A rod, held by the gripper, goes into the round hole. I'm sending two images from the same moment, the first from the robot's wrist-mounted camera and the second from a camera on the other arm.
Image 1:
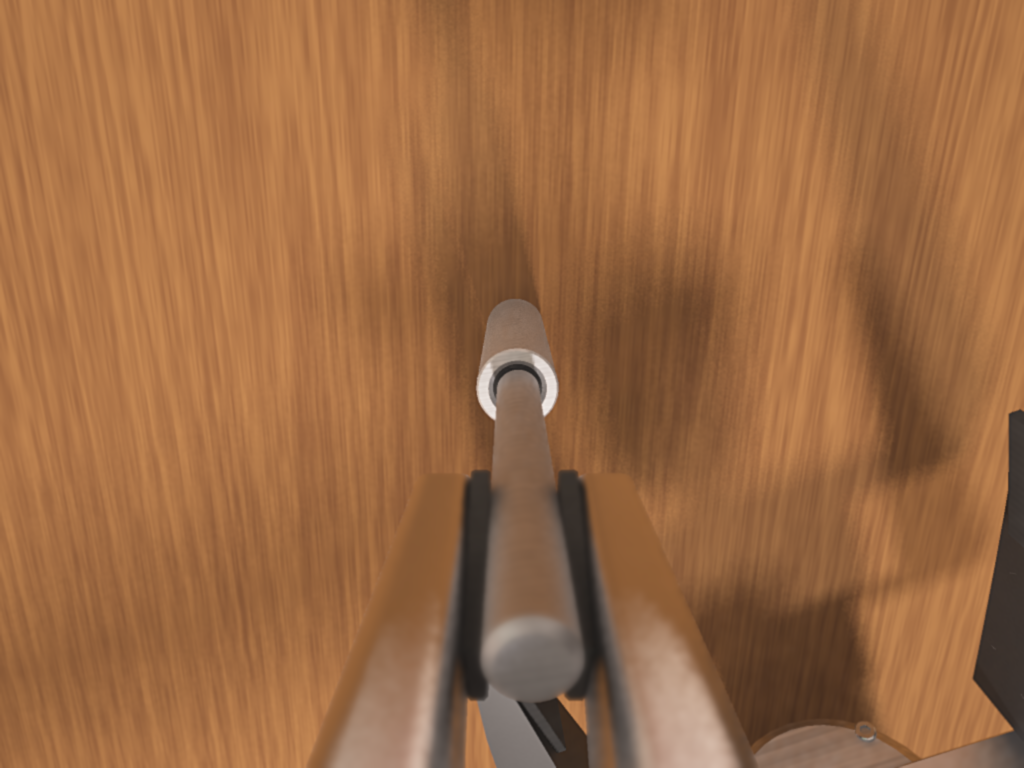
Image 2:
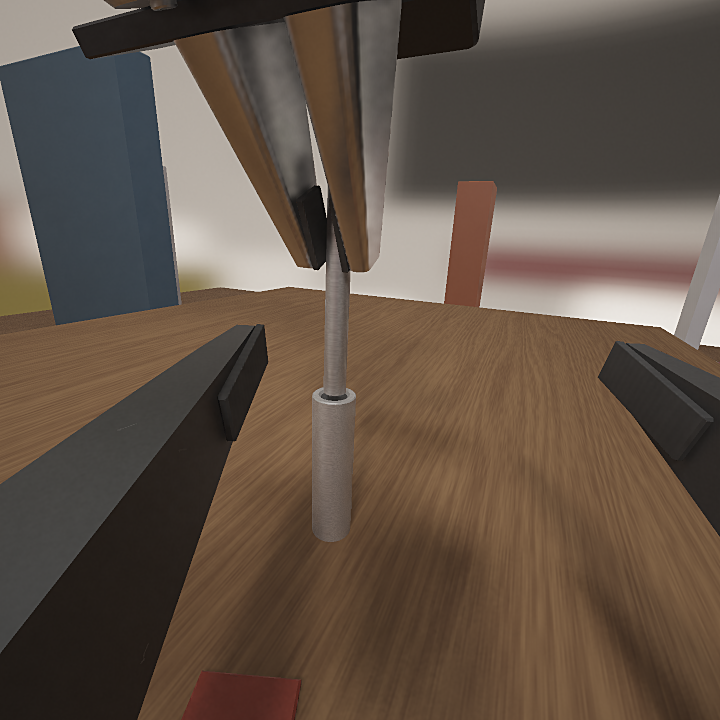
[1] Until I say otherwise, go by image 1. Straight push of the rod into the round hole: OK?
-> Yes. It's lined up and straight, so push it straight in.
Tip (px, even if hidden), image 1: (518, 388)
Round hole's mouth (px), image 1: (517, 389)
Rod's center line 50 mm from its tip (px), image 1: (524, 511)
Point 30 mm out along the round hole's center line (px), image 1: (520, 449)
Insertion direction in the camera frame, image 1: [0.00, -0.29, 0.96]
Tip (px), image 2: (334, 393)
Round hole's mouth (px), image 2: (334, 394)
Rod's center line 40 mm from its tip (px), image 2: (338, 280)
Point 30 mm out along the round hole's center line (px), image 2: (336, 311)
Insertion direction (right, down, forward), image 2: [-0.04, 0.95, 0.32]
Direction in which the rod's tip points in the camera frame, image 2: [-0.05, 0.95, 0.31]
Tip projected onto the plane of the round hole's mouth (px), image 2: (334, 394)
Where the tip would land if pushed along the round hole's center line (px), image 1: (518, 388)
